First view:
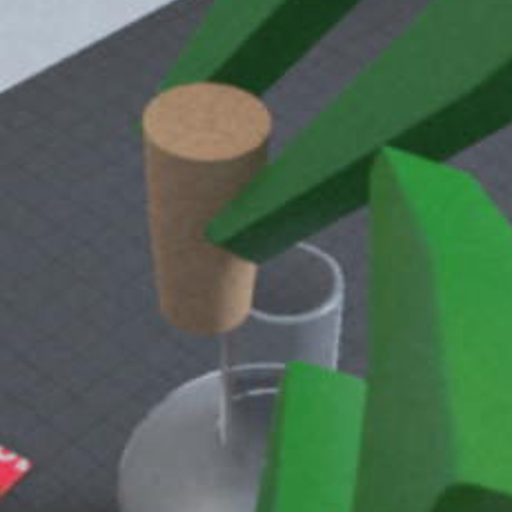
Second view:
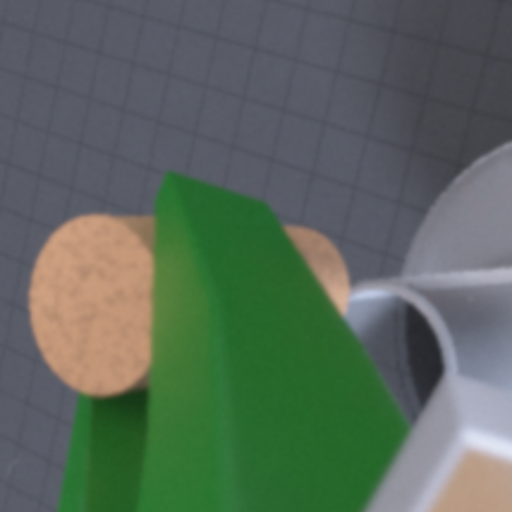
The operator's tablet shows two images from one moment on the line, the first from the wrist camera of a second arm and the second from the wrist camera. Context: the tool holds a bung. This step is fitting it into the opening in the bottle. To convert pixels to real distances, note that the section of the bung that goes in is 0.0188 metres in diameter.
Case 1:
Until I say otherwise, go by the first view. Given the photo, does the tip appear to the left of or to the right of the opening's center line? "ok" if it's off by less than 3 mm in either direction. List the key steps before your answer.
Tip at [205, 303], opening at [283, 279]
Gap along the axis ≈ 0.2 mm
Pushed straight in, it lands at [205, 303]
Its miss has a component of 77.1 px to the left
Scale that way ≈ 5.65 px/mm
Offset = 77.1 / 5.65 = 13.6 mm
=> Left
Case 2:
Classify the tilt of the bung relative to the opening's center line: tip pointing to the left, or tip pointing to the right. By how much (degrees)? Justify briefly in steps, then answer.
Tip at [205, 303]
30 mm back along its center line: [206, 169]
If it were straight, that would be at [206, 169]
The difference has a component of 0.5 px to the right
At about 6.24 px/mm, that's 0.5 / 6.24 = 0.1 mm
Its back end leans asin(0.1 / 30) = 0° that way
=> 0°
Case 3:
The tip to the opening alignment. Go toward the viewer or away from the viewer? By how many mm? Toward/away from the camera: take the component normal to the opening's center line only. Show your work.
The first view: tip at [205, 303], opening at [283, 279]
The second view: tip at [297, 287], opening at [377, 366]
Let g be the gap along the axis, d the offset away from the first view's camera, and s the offset to the right in the first view
s ≈ -13.7 mm
In the first view it looks -4.9 mm out along the axis: 0.73 g + 0.68 d + 0.03 s = -4.9
In the second view it looks 8.4 mm out along the axis: 0.53 g - 0.82 d - 0.19 s = 8.4
Solving: g = 0.3 mm, d = -6.9 mm
=> Away, 6.9 mm
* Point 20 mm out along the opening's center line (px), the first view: [288, 193]
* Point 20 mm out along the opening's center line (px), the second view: [286, 381]
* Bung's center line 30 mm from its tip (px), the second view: [151, 300]
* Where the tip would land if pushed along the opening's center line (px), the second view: [298, 287]
